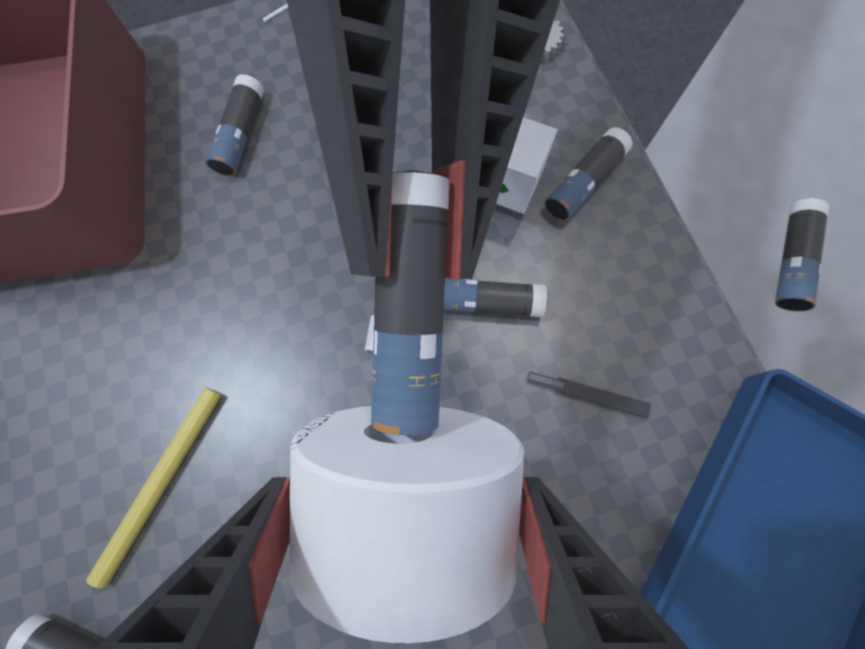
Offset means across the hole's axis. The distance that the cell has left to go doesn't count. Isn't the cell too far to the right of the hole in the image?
Yes
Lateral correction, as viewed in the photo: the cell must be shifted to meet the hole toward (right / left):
Left
